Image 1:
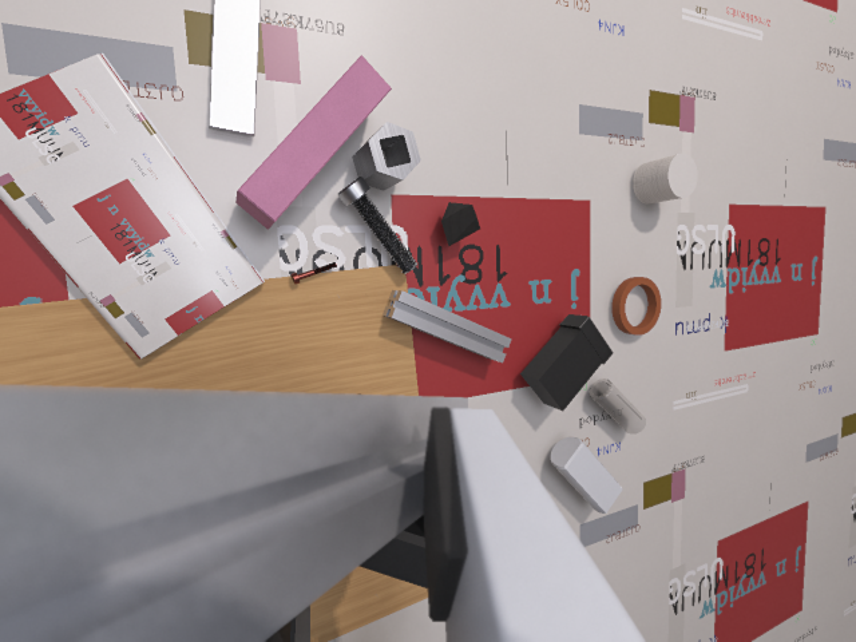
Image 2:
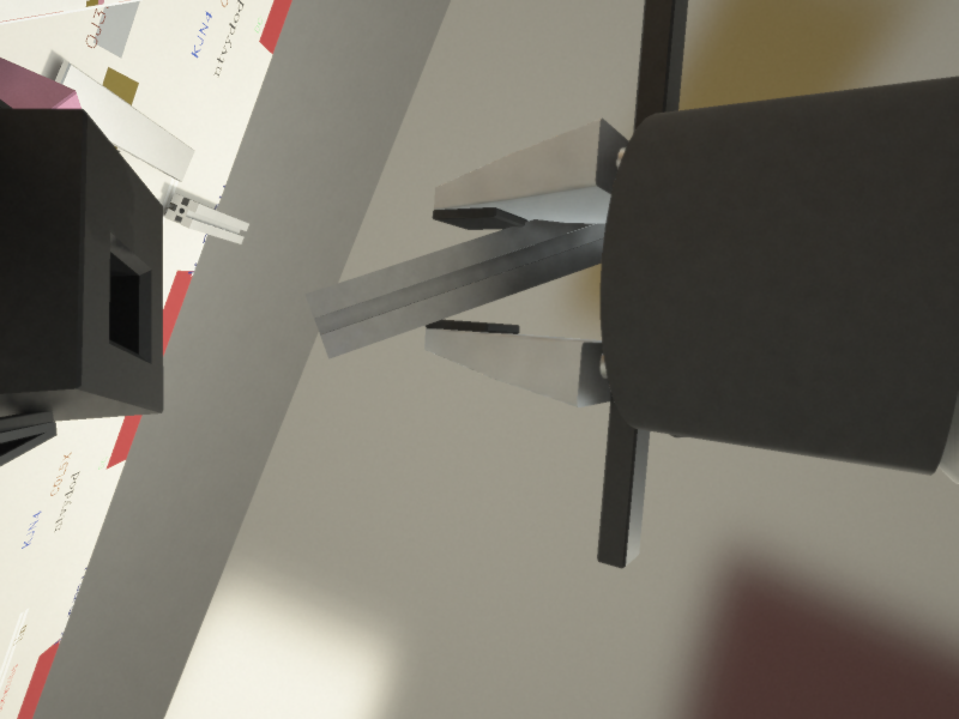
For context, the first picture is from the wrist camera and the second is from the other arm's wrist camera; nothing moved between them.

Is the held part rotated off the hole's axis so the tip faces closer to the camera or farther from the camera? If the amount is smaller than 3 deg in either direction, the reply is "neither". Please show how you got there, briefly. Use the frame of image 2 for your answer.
If it were straight, the held part would be seen about 85° from end-on
It's seen about 89° from end-on
Its back end leans 89 - 85 = 4° farther from the camera, so its tip points closer to the camera
So: Closer

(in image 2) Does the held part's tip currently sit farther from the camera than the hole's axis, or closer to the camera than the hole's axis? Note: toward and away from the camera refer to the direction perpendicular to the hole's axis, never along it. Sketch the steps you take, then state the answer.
Image 2: tip at [317, 326], hole at [132, 302]
Image 1: tip at [430, 435], hole at [405, 500]
Let g be the gap along the axis, d the offset away from image 2's camera, and s the offset downward in image 2
s ≈ 6.8 mm
In image 2 it looks 36.7 mm out along the axis: 0.94 g + 0.33 d - 0.01 s = 36.7
In image 1 it looks -12.5 mm out along the axis: 0.3 g - 0.93 d - 0.22 s = -12.5
Solving: g = 31.4 mm, d = 22.0 mm
So: Farther

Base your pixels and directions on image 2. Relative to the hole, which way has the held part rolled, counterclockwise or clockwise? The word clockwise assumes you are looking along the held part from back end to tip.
Counterclockwise

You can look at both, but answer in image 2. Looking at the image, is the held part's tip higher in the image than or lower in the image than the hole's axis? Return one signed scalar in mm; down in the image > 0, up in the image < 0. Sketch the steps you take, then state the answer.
Tip at [317, 326], hole at [132, 302]
Gap along the axis ≈ 31.2 mm
Pushed straight in, it lands at [173, 334]
Its miss has a component of 33.6 px down in the image
Scale that way ≈ 4.92 px/mm
Offset = 33.6 / 4.92 = 6.8 mm
So: 6.8

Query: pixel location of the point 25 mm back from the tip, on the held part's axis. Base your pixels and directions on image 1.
[378, 448]

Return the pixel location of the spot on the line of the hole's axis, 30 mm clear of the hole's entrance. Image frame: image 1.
[393, 549]

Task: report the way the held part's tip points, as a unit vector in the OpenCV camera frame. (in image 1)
[0.32, 0.18, 0.93]

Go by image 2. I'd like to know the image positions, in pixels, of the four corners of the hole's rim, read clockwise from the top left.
[114, 245], [148, 275], [148, 354], [113, 335]

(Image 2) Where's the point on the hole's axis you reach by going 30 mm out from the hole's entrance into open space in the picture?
[298, 294]

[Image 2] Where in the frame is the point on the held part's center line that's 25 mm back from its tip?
[418, 292]

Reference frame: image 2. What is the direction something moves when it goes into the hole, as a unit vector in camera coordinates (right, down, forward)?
[-0.99, 0.06, -0.15]

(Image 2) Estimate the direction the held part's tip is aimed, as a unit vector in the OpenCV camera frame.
[-0.92, 0.34, -0.20]

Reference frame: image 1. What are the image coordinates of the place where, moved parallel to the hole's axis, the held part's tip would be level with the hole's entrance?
[432, 415]
